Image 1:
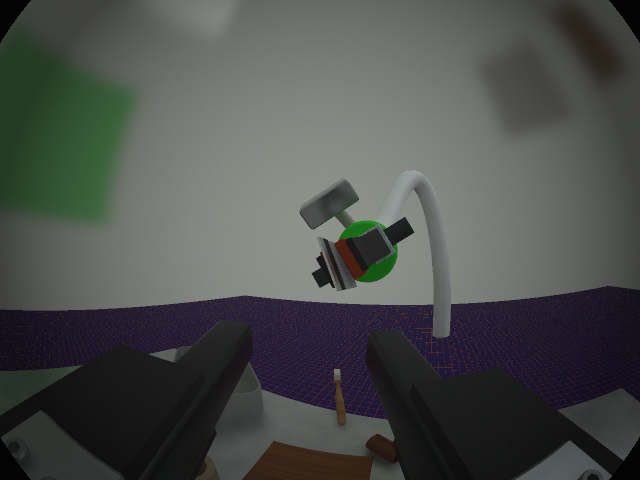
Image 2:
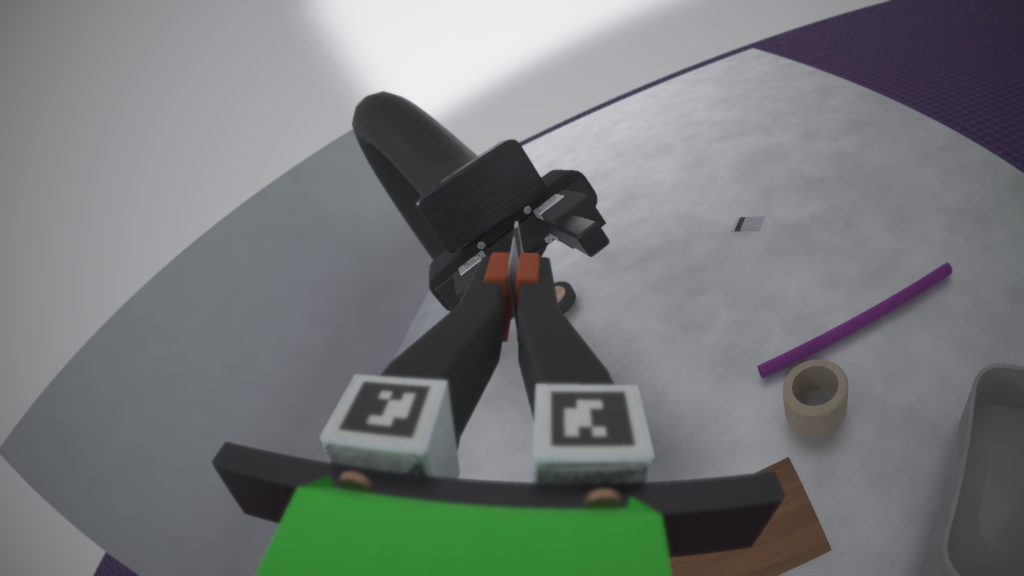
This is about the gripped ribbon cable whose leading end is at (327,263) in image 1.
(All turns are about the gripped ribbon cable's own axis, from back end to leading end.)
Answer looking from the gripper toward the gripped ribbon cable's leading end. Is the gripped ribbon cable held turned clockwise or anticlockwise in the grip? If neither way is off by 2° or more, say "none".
Anticlockwise
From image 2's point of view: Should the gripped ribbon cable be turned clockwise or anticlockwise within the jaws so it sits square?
Clockwise
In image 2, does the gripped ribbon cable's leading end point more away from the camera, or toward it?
Away
